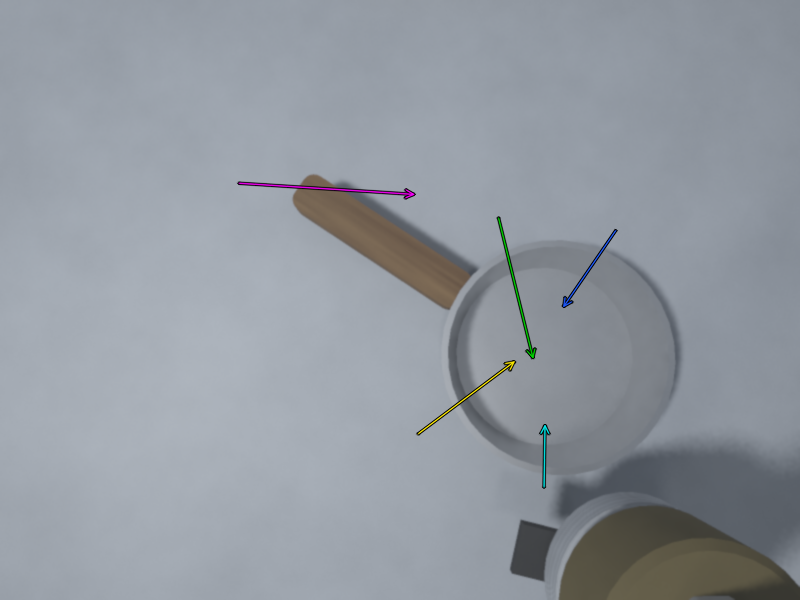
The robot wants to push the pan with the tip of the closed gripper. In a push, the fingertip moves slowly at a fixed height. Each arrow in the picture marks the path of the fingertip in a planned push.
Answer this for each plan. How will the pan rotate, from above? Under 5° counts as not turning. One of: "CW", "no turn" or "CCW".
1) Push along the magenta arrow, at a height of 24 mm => CW
